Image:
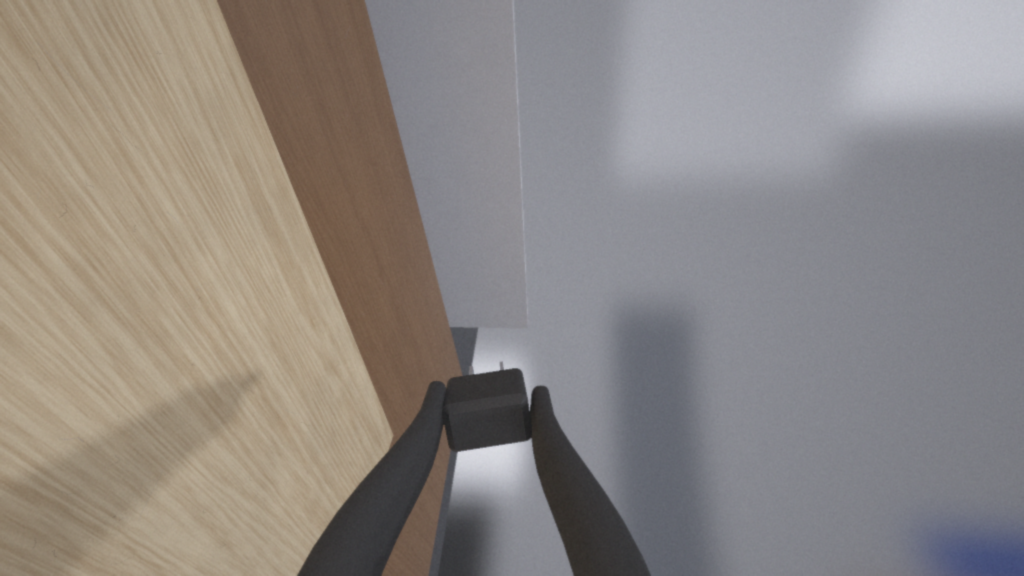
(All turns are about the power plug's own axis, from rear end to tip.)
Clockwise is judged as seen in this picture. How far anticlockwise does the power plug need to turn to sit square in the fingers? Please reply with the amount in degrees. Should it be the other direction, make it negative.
-11

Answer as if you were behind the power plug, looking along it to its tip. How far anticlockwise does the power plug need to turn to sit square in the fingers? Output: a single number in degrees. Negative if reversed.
-11
